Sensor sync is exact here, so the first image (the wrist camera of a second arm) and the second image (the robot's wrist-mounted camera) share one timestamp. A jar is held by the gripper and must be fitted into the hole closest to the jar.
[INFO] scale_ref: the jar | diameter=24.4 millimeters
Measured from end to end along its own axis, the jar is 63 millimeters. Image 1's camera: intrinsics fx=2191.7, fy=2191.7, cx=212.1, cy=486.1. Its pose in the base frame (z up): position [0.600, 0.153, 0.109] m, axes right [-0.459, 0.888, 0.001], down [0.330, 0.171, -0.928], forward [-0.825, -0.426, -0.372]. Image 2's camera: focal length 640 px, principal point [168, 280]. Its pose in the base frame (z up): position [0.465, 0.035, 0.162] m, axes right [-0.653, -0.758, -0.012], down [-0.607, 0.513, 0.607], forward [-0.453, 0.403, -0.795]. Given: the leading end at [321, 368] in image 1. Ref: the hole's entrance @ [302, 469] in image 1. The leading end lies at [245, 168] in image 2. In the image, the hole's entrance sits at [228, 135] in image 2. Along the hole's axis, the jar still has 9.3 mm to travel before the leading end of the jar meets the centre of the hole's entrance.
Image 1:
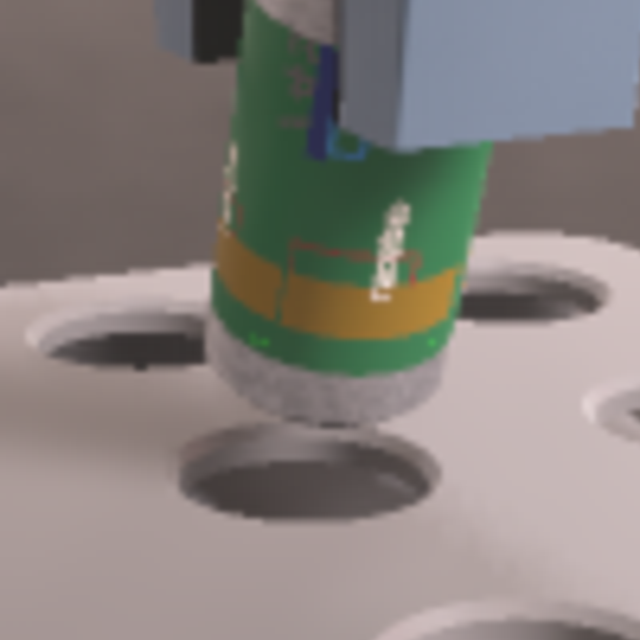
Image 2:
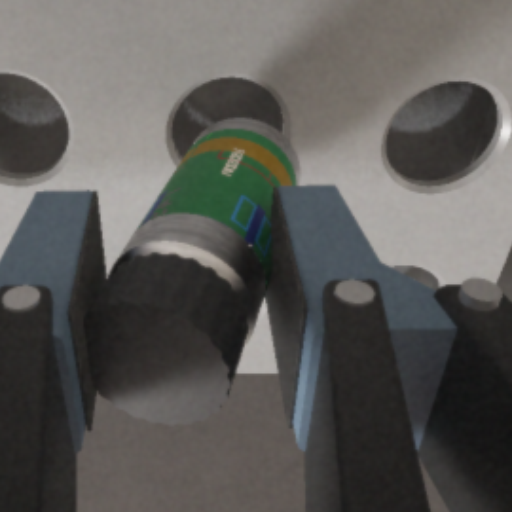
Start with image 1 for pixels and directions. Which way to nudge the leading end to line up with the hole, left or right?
Left

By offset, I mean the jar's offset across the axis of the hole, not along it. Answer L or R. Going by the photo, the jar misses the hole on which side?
R

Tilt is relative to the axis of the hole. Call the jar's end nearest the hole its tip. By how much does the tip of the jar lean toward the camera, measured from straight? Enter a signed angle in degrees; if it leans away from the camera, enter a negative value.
-15.6°

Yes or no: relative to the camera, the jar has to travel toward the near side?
Yes

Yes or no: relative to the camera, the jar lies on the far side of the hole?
Yes
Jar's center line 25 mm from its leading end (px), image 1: [357, 152]
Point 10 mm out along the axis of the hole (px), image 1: [304, 375]
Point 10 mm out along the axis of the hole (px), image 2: [231, 155]
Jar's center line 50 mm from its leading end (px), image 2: [177, 310]
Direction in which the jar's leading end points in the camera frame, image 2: [0.30, -0.58, 0.76]
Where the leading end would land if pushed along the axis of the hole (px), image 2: [241, 149]
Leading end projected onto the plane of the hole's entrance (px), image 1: [319, 454]

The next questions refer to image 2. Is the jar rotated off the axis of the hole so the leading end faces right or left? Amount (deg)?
Right, 16.5°
